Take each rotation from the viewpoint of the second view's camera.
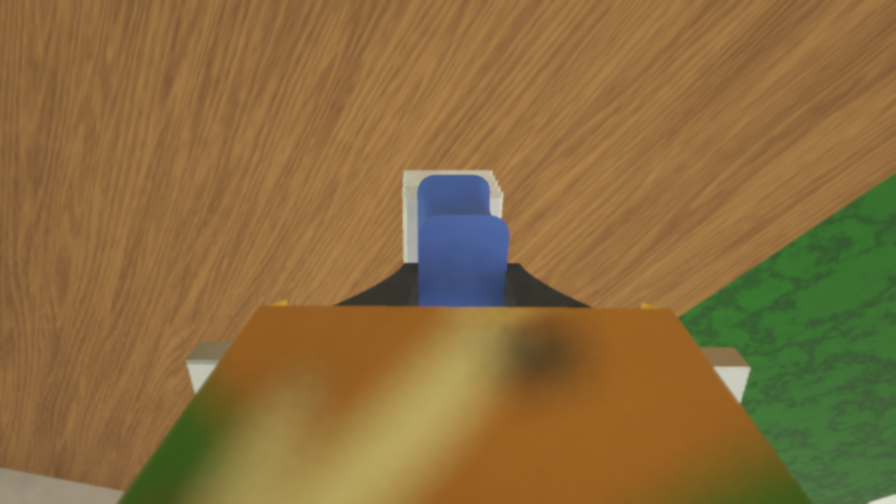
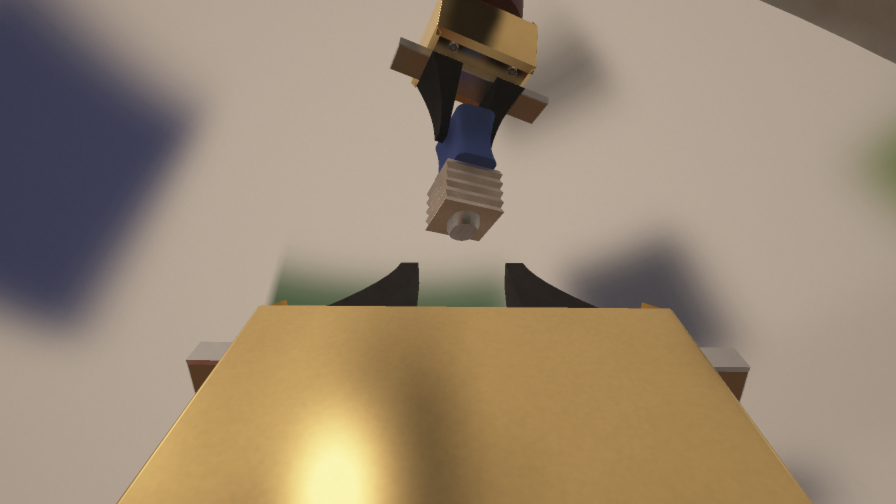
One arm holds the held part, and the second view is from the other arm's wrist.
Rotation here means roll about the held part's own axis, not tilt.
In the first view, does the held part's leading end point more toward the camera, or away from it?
away
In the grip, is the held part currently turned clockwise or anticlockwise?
anticlockwise
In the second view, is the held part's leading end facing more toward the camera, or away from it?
toward
